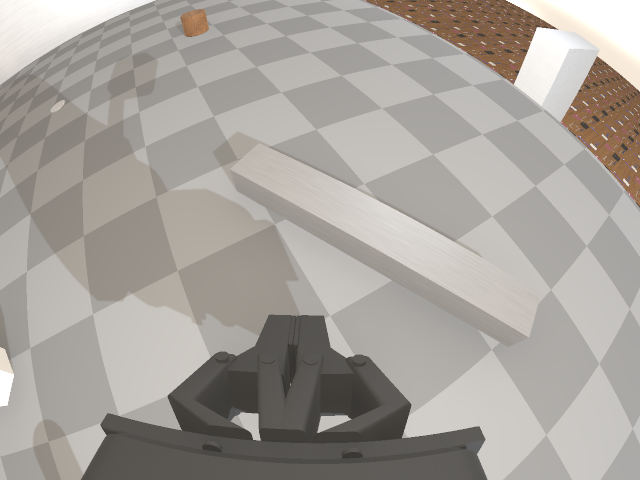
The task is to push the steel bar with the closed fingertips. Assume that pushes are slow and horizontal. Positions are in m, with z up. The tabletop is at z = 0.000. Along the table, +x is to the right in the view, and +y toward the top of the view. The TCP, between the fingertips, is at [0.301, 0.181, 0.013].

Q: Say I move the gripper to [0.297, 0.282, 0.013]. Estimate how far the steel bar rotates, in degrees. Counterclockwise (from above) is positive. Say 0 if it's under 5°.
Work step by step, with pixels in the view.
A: The push goes from [296, 335] to [295, 159].
In the view, it goes mostly up.
The center of mass is at [379, 237].
The push's line passes left of the center of mass.
Pushing up, left of the center of mass, turns it clockwise.
Answer: -22

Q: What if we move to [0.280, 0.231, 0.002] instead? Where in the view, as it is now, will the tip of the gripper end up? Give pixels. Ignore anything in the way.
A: [261, 243]
